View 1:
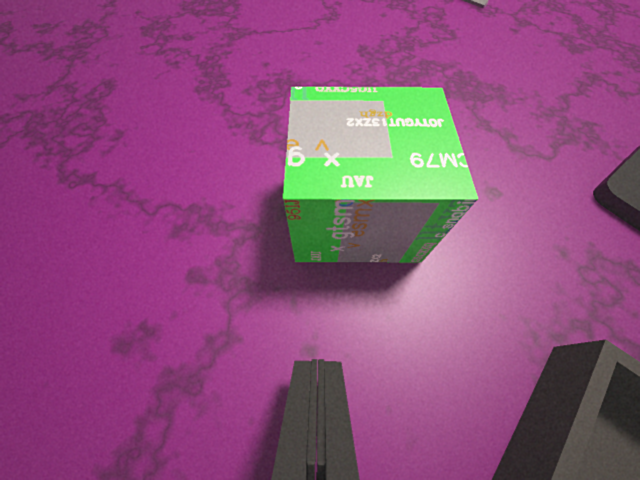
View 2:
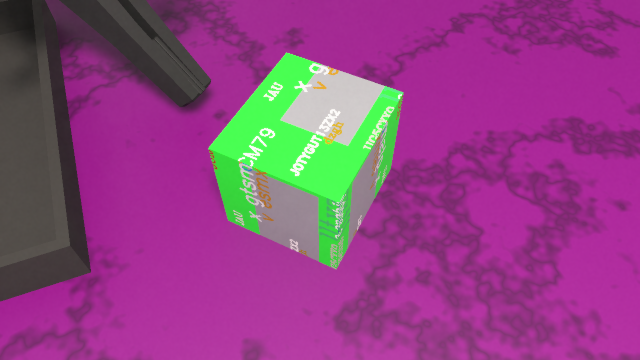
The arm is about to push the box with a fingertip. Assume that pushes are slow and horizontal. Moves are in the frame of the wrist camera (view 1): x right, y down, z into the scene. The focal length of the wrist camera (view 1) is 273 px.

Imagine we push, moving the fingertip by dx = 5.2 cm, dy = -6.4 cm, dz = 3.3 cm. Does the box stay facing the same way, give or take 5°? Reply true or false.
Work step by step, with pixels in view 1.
The push goes from (317, 375) to (421, 214).
In view 1, it goes mostly up.
The center of mass is at (362, 182). Projected to the push's height, it's at (358, 198).
The push's line passes right of the center of mass.
Pushing up, right of the center of mass, turns it counterclockwise.
Answer: false
